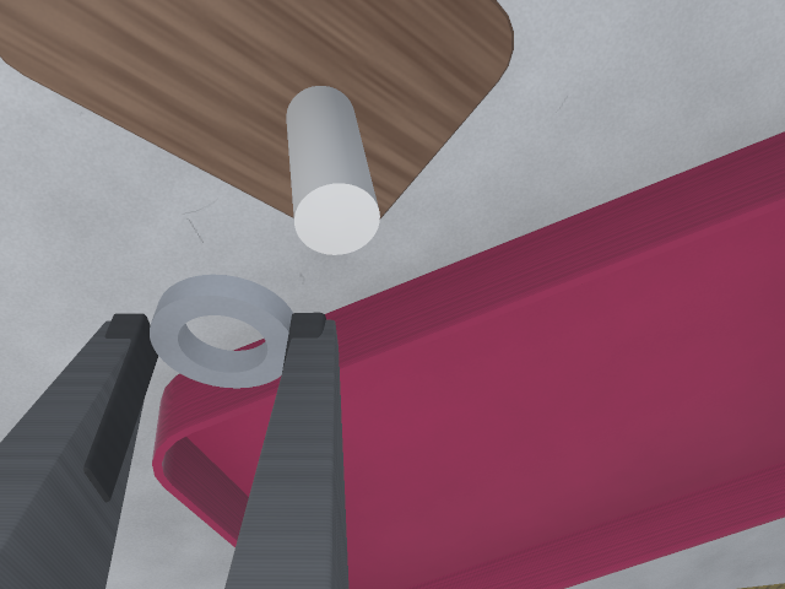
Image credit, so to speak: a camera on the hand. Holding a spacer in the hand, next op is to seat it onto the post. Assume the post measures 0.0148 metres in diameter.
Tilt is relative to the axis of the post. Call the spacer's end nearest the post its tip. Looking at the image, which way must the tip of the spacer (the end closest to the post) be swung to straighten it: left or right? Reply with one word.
left
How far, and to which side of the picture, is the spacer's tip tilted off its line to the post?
9° to the right
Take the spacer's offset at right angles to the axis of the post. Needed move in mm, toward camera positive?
20.3 mm
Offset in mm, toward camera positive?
-20.3 mm
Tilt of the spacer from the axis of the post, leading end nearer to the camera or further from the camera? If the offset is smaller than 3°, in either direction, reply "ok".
nearer
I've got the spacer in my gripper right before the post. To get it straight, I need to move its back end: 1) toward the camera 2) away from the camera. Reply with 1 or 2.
1
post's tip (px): (337, 220)
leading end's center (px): (228, 323)
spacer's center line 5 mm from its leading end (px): (223, 344)
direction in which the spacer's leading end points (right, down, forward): [0.02, -0.72, 0.70]
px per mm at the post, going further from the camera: 4.8
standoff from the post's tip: 2.5 mm
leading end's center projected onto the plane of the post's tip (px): (229, 314)
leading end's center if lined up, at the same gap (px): (338, 229)
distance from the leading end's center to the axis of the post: 28.4 mm
